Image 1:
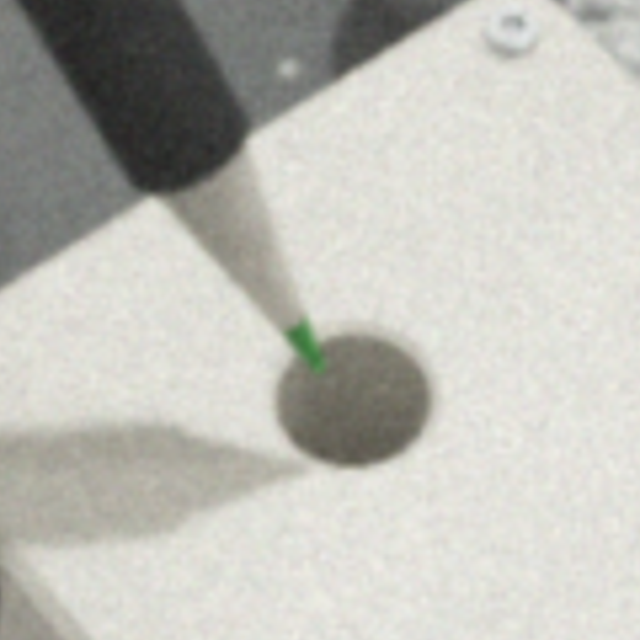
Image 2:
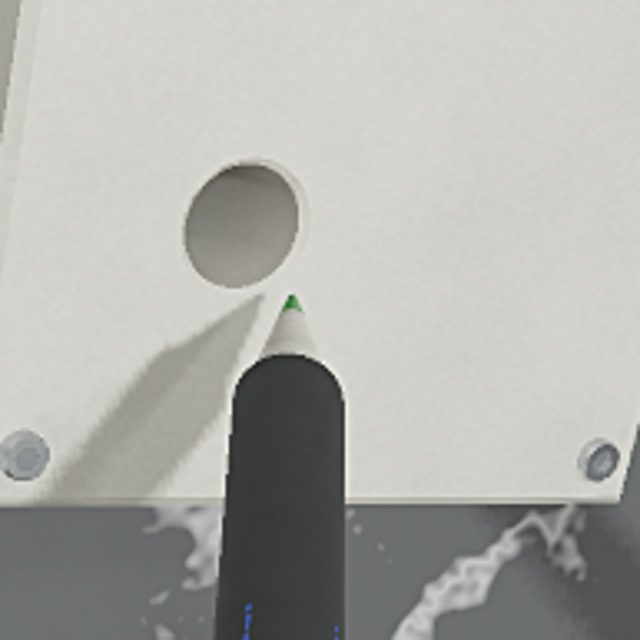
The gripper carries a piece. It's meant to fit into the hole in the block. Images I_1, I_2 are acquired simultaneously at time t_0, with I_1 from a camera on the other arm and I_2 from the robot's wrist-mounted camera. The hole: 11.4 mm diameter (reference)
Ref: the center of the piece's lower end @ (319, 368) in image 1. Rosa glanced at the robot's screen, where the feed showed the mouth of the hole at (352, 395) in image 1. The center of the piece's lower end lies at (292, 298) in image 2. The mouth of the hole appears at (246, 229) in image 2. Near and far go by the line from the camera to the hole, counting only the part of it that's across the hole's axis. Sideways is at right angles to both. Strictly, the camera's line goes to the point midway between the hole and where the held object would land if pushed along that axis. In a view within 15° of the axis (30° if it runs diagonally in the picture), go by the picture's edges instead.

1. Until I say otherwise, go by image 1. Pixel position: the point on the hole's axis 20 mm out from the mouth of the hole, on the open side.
(350, 239)
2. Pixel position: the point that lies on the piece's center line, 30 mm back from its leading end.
(123, 40)
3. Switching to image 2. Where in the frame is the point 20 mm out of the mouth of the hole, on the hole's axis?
(356, 303)
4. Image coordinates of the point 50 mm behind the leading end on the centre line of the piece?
(281, 590)
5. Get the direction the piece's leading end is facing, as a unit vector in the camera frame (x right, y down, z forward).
[-0.03, -0.54, 0.84]
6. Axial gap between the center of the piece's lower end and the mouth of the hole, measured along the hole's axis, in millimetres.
8.4 mm
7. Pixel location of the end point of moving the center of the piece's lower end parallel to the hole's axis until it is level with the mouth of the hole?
(248, 268)
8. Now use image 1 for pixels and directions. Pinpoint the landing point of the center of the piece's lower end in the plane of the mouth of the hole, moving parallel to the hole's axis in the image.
(321, 430)
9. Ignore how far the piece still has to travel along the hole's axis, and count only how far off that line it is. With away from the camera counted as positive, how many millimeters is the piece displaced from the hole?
-2.9 mm
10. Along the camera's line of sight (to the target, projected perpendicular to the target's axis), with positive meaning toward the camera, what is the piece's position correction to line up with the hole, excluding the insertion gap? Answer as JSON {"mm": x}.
{"mm": -2.9}
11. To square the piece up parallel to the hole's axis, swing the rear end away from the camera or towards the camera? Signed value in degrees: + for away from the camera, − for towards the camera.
-18
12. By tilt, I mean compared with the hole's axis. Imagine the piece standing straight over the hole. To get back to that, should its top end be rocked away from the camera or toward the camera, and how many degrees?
Toward the camera, 18 degrees.
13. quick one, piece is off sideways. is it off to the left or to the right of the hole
to the left
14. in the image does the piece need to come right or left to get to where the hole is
right
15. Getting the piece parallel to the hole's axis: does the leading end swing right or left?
Left
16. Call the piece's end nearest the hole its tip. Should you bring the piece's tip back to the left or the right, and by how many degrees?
The left, 23°
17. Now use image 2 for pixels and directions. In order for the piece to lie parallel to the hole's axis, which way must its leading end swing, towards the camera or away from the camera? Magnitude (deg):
Towards, 22°
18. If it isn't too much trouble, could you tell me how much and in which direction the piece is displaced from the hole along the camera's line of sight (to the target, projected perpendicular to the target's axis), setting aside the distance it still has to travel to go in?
2.4 mm away from the camera
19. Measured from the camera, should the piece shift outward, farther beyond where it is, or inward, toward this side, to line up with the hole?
Inward
